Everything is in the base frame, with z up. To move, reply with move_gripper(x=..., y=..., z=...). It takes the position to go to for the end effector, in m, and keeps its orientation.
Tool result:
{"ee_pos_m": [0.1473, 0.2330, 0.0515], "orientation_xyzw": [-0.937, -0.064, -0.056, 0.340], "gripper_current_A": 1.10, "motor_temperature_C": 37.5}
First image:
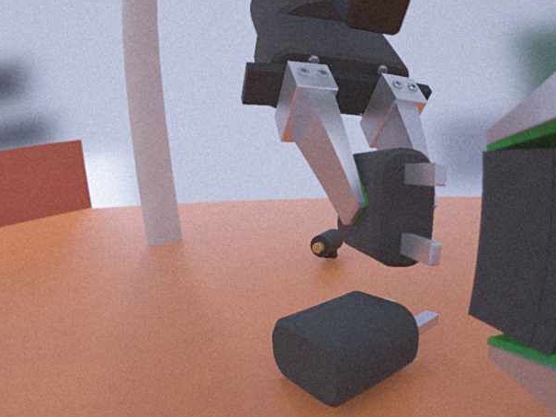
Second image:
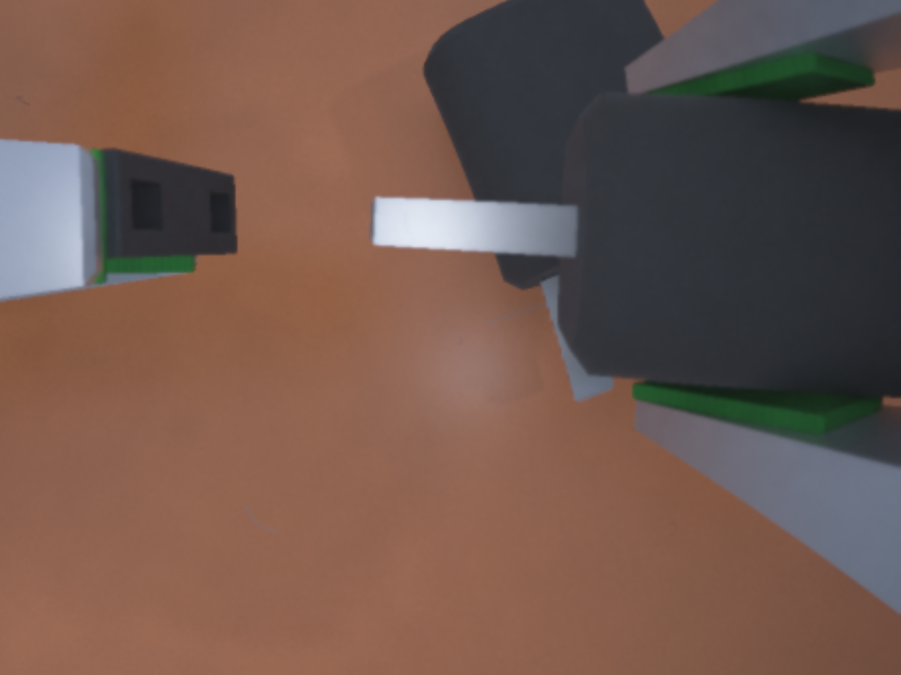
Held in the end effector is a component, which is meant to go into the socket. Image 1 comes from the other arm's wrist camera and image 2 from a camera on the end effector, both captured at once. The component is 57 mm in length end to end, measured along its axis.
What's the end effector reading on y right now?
0.2330
